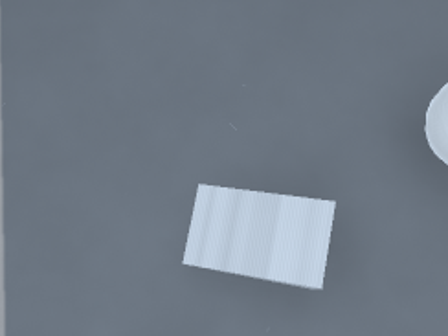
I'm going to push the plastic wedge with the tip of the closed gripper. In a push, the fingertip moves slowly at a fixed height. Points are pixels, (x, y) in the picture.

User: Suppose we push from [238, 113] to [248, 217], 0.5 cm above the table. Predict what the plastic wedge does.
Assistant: It slides, and turns counterclockwise by about 15° (seen from above).
